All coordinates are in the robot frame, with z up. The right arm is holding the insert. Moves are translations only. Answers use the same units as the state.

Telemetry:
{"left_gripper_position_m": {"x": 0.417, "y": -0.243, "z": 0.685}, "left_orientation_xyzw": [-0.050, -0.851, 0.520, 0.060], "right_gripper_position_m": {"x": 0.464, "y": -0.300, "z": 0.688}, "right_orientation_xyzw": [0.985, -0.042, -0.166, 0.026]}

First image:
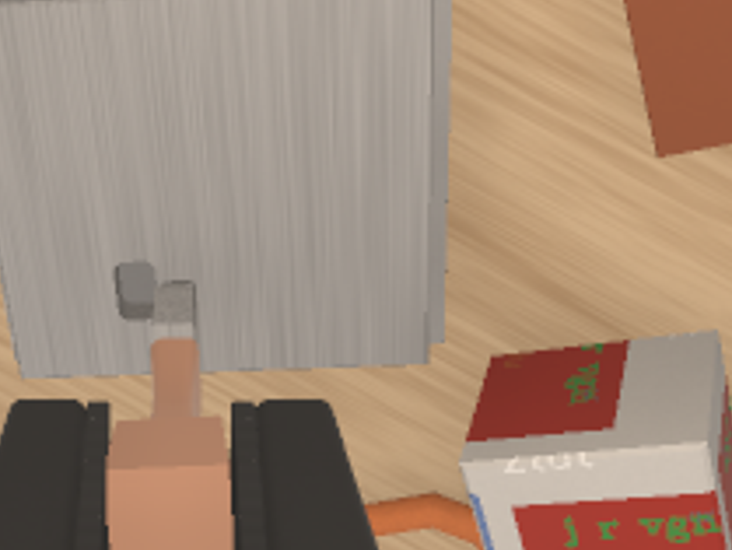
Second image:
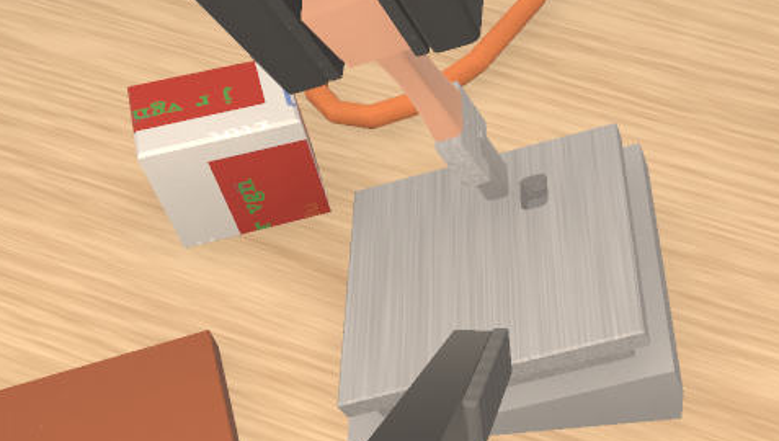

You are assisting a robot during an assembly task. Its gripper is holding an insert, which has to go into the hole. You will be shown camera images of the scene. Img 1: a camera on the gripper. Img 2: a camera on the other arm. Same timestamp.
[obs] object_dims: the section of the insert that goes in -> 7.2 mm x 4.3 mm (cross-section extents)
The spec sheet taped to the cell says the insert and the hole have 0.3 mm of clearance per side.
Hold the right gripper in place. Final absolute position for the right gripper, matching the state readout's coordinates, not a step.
{"x": 0.464, "y": -0.300, "z": 0.688}
